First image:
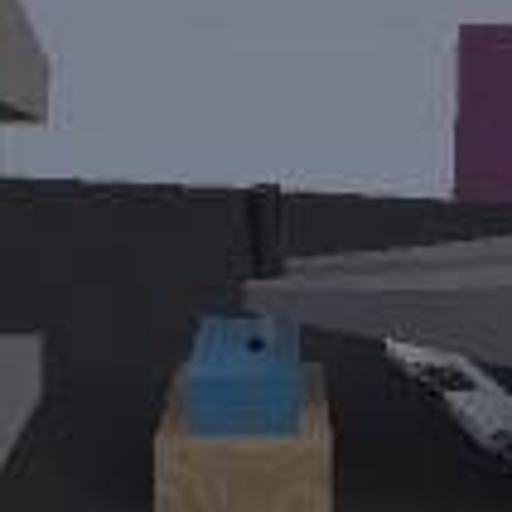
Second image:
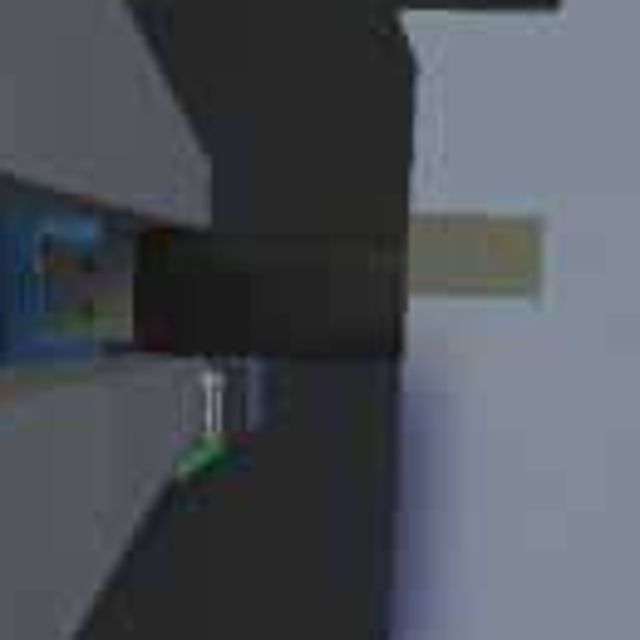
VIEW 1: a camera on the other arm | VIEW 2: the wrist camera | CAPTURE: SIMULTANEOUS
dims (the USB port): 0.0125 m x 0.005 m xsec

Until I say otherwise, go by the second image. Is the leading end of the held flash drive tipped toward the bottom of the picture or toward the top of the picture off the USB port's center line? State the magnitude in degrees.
Down, 0.4°
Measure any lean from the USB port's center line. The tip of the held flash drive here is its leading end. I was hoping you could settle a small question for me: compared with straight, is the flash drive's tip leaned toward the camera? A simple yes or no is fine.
Yes
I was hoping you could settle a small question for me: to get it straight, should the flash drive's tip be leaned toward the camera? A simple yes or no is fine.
No
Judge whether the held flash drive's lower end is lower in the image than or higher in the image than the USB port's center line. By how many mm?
Lower, 0.6 mm
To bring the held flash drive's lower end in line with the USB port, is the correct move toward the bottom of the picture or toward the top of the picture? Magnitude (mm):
Up, 0.6 mm
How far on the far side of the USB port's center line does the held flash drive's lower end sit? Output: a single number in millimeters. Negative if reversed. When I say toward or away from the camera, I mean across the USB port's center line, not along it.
-5.3
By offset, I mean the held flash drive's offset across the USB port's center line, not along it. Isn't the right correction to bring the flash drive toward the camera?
No
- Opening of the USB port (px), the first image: [256, 345]
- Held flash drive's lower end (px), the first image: [274, 336]
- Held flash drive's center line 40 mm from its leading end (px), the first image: [263, 201]
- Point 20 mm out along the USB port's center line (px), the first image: [256, 278]
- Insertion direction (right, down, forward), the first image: [-0.01, 0.97, 0.24]
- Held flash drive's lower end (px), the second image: [50, 289]
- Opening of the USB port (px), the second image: [49, 284]
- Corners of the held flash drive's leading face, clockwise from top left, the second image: [45, 239], [57, 241], [55, 338], [43, 339]
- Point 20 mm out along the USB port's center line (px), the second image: [195, 288]
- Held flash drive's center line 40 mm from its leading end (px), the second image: [372, 295]
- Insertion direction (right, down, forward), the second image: [-1.00, -0.04, 0.07]
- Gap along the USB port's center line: 2.7 mm
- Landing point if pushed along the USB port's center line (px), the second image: [31, 289]
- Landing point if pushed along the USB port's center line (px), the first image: [274, 345]
